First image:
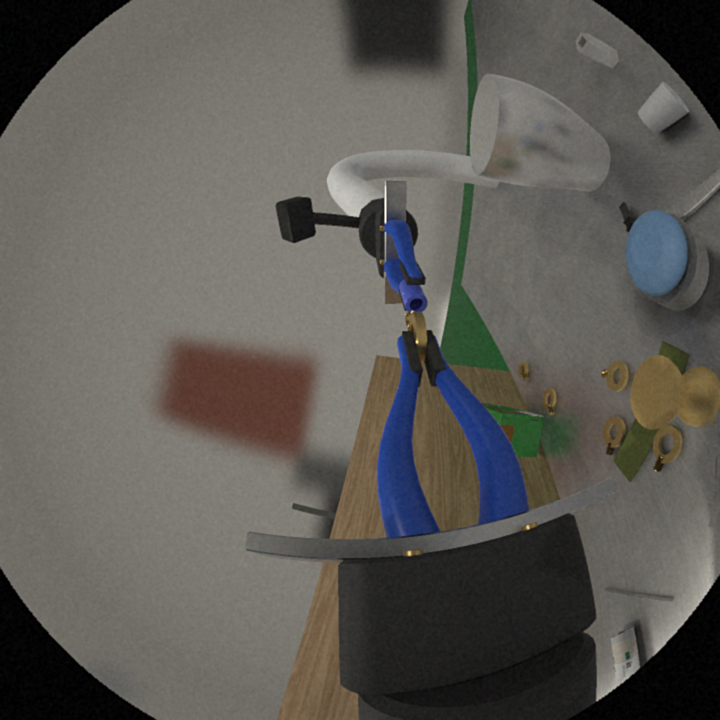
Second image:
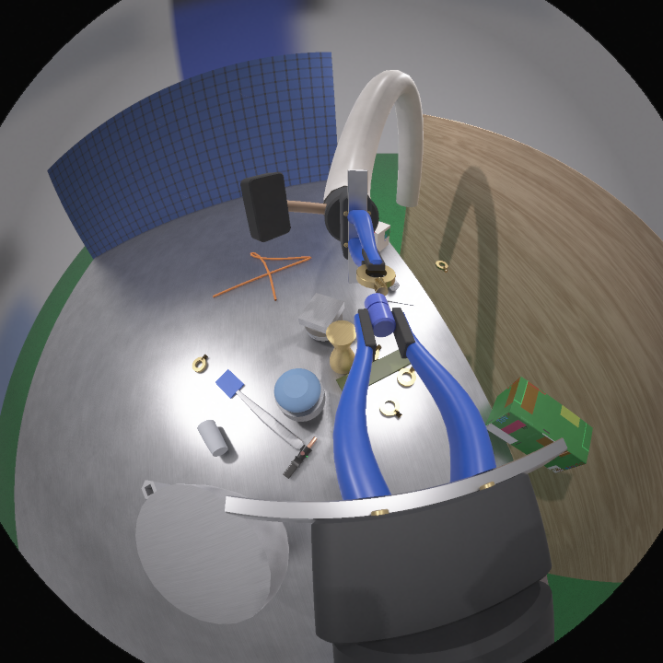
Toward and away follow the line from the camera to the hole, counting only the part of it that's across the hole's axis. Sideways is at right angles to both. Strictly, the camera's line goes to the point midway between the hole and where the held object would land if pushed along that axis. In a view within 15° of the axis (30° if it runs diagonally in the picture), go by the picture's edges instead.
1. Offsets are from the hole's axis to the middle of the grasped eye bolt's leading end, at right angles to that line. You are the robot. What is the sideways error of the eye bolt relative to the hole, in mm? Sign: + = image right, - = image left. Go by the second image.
+6 mm
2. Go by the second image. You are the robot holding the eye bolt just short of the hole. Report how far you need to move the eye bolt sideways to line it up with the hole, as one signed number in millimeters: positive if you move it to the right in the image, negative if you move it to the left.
-6 mm
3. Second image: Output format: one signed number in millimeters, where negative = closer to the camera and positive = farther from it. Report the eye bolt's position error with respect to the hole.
-2
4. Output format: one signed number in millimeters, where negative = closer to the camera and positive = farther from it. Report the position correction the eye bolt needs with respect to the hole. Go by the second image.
2
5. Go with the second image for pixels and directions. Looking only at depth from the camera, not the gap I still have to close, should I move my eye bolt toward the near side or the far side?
Toward the far side.
